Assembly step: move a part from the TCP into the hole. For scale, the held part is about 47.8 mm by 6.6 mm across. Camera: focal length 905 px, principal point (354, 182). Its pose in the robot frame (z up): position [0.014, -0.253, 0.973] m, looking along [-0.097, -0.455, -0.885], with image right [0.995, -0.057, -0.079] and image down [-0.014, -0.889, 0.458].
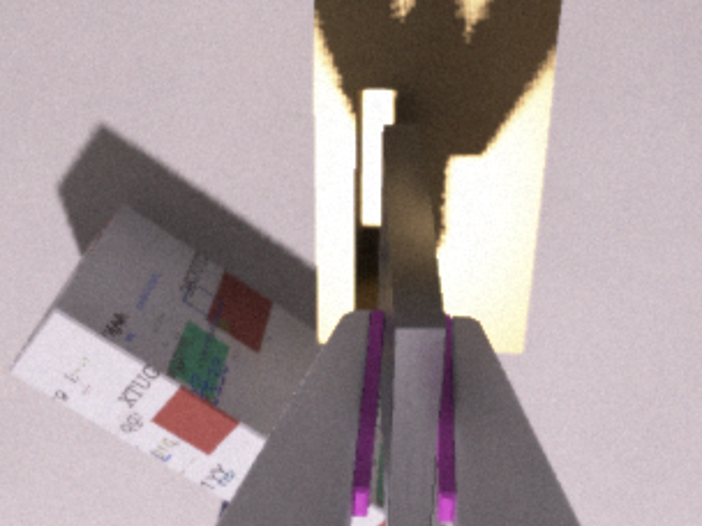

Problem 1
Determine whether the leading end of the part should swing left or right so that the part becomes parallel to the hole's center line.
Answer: right

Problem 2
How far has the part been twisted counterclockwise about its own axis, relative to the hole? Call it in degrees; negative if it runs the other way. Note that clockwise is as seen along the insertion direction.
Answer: 0

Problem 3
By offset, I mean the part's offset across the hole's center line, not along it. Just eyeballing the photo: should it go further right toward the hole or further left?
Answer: It should go further left.

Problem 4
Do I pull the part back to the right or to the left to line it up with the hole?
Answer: left

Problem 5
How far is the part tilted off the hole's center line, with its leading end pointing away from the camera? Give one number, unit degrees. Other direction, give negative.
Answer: -6

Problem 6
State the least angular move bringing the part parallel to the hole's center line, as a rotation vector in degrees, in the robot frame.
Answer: [-7, -5, 0]

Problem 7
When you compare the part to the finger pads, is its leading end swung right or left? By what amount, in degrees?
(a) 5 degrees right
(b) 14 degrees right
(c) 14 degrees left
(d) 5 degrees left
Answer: d

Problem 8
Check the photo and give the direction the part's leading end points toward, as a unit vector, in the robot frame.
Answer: [-0.08, 0.12, -0.99]

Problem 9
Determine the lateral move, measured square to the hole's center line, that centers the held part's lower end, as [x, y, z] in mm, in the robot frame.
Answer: [-4.6, 2.0, 0.0]

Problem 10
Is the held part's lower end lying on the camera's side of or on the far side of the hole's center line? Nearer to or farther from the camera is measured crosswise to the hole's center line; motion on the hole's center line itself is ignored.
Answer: far side

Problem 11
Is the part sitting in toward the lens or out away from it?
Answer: out

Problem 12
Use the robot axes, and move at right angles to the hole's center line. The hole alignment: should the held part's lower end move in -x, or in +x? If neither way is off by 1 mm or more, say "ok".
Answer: -x

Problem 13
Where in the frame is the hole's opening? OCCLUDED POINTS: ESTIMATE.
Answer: (374, 208)

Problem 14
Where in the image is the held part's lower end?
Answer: (397, 233)

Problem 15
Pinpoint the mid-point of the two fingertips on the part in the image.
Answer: (410, 323)

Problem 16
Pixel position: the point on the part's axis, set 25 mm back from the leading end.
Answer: (404, 326)

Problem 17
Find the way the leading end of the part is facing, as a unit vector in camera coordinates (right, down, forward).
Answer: [-0.01, -0.56, 0.83]

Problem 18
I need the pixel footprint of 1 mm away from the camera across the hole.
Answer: 4.6

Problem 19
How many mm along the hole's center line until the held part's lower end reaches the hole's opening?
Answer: 6.1 mm

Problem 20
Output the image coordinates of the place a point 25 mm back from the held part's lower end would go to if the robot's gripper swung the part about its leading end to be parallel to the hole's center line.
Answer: (391, 312)

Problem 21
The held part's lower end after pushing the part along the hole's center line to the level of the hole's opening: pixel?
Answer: (398, 217)

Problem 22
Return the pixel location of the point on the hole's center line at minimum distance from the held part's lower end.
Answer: (372, 224)
